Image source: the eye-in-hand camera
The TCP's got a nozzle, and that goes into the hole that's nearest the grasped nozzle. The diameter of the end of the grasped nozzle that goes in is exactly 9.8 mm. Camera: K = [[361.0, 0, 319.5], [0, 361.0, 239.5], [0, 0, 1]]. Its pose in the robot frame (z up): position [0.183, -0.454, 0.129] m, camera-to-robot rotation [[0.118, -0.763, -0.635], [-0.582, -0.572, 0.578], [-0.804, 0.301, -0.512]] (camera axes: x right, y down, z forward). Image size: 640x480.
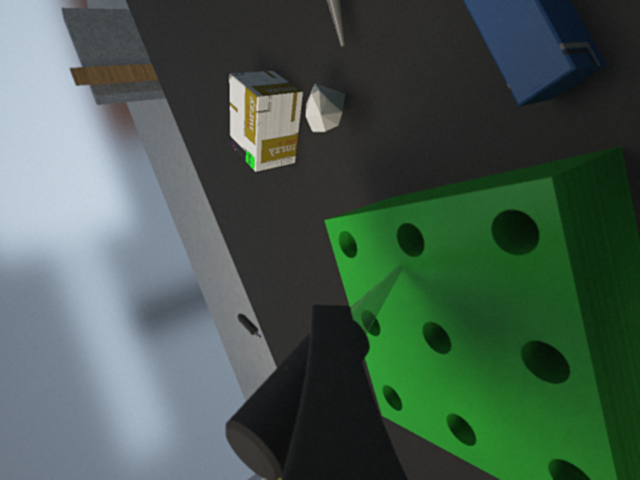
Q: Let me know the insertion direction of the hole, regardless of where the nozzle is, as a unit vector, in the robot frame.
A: [0.00, 0.00, -1.00]

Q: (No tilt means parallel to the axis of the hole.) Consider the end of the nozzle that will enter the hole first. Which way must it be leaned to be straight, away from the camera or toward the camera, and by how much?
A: Toward the camera, 13°

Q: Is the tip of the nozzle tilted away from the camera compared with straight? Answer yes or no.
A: yes

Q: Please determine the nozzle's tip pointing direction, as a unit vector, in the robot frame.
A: [-0.04, 0.33, -0.94]

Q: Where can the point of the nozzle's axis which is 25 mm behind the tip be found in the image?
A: [367, 307]

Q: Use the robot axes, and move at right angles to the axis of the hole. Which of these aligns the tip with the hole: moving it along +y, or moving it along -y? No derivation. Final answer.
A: +y

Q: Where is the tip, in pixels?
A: [400, 267]

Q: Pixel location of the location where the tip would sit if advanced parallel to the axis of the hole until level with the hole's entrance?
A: [402, 266]

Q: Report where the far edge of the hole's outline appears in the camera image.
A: [399, 245]

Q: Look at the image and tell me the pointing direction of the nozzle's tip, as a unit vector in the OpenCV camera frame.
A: [0.56, -0.44, 0.70]

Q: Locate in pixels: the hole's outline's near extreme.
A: [422, 234]

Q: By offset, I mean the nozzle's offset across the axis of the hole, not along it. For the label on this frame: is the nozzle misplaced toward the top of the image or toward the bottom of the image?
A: Bottom

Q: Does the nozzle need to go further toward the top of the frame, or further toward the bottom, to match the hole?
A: Further toward the top

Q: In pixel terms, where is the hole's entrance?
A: [410, 240]

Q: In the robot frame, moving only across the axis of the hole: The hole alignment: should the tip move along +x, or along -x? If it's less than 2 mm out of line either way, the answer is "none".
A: +x

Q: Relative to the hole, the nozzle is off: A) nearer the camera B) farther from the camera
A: B

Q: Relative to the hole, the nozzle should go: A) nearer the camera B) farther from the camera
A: A
